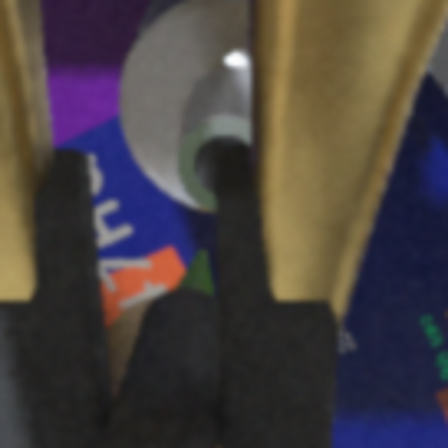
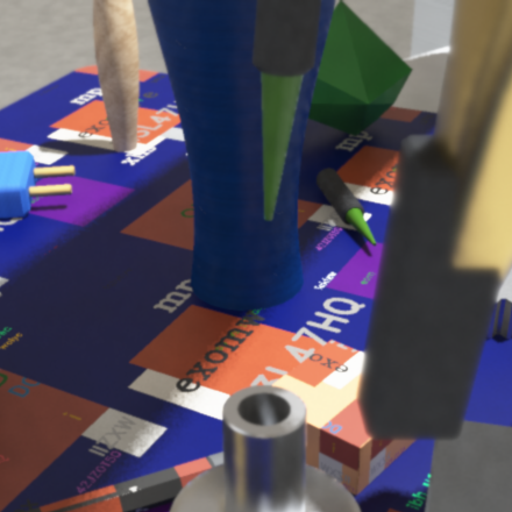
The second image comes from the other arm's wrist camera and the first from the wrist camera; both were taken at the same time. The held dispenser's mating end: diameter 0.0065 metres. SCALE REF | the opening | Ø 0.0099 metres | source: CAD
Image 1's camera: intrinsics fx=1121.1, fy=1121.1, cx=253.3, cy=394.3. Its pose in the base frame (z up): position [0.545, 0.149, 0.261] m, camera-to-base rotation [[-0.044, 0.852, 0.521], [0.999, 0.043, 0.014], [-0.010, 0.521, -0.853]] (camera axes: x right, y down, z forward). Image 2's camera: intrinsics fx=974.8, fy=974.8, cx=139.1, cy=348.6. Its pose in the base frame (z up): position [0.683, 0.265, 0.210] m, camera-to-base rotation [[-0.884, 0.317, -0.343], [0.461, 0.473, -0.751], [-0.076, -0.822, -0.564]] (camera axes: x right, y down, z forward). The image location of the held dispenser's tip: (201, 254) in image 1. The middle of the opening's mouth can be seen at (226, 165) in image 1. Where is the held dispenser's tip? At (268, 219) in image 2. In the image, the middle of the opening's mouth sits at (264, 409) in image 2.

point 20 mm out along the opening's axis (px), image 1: (221, 216)
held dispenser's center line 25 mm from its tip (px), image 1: (186, 328)
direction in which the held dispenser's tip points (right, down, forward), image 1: [0.02, -0.42, 0.91]
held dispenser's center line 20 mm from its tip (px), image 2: (279, 99)
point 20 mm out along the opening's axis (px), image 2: (263, 318)
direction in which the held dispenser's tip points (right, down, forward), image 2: [-0.02, 0.86, 0.51]
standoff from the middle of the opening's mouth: 37.7 mm
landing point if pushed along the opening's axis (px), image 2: (268, 399)
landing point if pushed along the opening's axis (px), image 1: (214, 151)
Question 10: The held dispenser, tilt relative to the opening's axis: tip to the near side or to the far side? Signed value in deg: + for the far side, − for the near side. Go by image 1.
7
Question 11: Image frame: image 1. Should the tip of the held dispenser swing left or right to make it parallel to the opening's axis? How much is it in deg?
left, 1 deg
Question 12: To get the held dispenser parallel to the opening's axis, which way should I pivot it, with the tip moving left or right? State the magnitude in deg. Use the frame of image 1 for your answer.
left, 1 deg
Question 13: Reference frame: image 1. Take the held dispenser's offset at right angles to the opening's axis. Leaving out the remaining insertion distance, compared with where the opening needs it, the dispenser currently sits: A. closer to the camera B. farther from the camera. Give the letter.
A
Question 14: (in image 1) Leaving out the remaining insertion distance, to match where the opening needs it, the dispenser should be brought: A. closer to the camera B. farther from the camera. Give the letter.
B
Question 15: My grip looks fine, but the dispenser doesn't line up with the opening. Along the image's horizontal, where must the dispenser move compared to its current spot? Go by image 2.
To the left of it.
